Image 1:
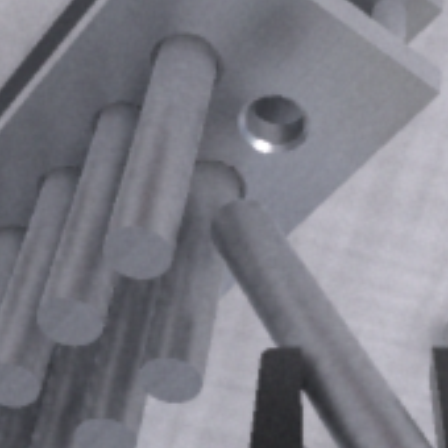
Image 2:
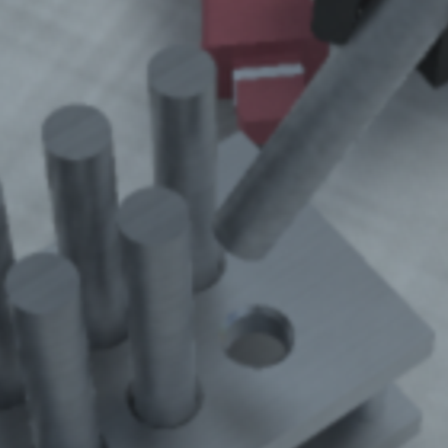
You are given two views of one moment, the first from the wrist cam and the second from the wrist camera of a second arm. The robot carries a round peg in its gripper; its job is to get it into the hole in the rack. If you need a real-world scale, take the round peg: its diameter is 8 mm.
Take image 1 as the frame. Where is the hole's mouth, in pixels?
(274, 124)
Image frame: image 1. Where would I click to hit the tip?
(240, 227)
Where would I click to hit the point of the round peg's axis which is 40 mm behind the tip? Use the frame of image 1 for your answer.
(352, 399)
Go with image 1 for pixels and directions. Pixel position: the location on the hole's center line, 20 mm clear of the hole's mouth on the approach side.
(258, 216)
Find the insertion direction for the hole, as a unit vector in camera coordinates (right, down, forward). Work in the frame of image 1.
[0.08, -0.66, 0.75]
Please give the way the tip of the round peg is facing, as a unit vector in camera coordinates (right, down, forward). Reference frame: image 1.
[-0.34, -0.47, 0.82]
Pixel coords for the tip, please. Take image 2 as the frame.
(241, 234)
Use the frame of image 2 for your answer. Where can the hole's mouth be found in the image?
(256, 336)
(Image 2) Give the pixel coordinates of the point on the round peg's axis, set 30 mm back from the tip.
(362, 72)
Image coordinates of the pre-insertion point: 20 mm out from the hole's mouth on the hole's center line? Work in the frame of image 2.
(257, 247)
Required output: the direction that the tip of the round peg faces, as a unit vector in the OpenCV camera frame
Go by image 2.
[-0.46, 0.52, 0.72]
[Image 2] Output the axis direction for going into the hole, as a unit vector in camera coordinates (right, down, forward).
[-0.02, 0.51, 0.86]
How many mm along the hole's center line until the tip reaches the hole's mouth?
22 mm
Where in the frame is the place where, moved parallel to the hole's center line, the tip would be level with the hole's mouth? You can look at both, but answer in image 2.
(241, 333)
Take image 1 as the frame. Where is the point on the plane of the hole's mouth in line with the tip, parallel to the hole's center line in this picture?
(259, 123)
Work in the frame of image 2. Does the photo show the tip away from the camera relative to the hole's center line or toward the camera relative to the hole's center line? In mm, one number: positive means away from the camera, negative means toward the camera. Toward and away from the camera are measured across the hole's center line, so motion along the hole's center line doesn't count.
0
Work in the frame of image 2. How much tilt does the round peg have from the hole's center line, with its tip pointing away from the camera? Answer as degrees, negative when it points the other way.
-5
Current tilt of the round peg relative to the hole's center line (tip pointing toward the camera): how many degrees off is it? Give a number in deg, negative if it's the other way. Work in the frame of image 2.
5
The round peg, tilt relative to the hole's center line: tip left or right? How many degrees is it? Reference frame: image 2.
left, 26 degrees
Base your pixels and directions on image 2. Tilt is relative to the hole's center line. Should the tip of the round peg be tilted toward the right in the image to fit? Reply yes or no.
yes
